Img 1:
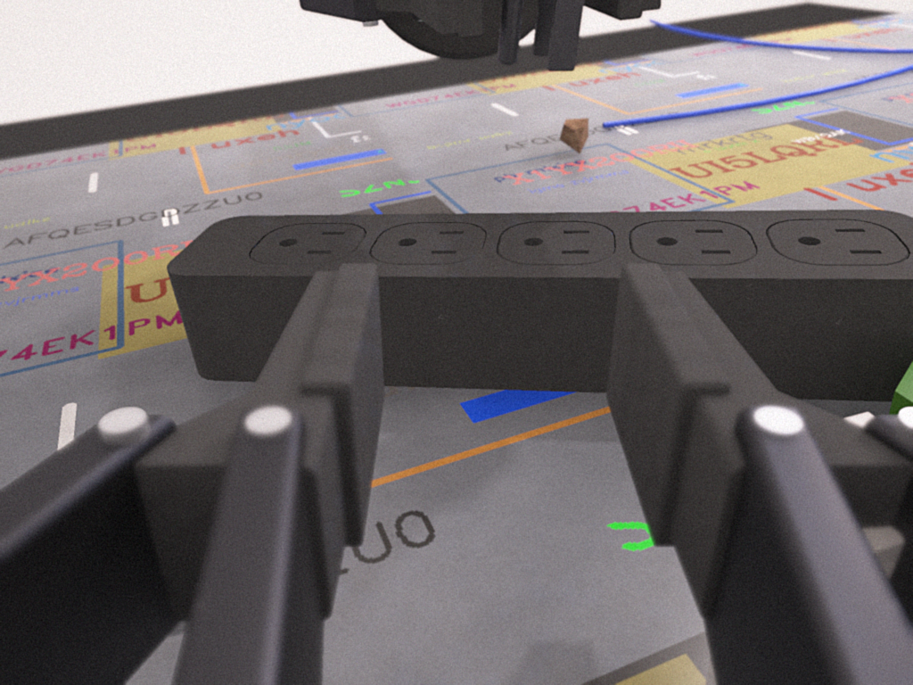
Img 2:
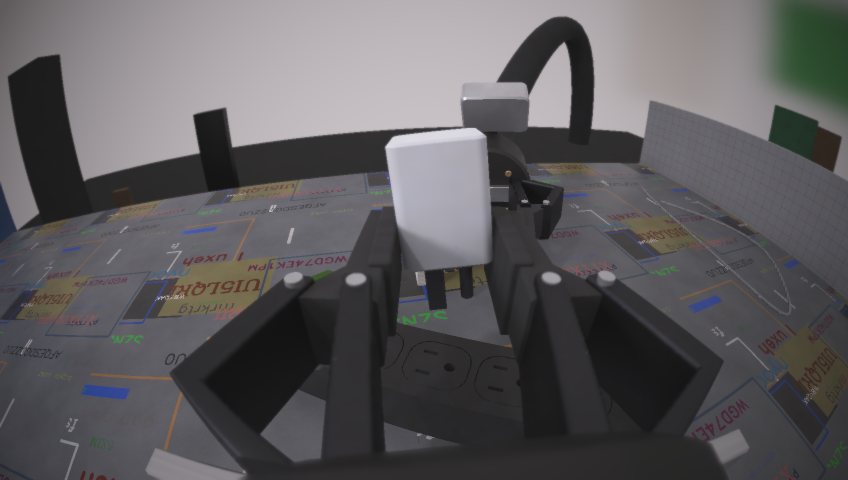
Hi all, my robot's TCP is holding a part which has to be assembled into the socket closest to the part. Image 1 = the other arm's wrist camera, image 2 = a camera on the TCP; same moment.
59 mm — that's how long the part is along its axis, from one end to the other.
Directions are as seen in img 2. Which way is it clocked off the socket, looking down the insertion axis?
Counterclockwise
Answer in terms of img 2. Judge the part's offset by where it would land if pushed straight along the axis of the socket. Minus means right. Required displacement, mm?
4.6 mm
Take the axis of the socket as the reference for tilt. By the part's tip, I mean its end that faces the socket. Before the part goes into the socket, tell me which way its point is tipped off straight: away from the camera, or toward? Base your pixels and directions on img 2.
Toward
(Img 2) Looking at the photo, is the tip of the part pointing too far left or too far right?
It's pointing too far right.
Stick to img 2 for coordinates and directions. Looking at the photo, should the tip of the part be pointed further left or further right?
It should be pointed further left.
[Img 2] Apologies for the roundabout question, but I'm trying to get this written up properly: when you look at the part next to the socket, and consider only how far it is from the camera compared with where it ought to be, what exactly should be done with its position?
Move it farther from the camera
